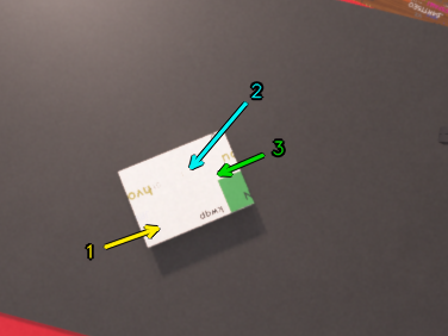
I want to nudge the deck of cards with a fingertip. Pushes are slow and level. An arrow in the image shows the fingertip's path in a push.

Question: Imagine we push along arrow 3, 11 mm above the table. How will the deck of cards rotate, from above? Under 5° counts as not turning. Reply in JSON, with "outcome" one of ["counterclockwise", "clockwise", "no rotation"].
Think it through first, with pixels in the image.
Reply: The push goes from [262, 155] to [220, 173].
In the image, it goes mostly left.
The center of mass is at [186, 188].
The push's line passes through the center of mass.
Pushing left, through the center of mass, slides it with almost no turn.
Answer: {"outcome": "no rotation"}
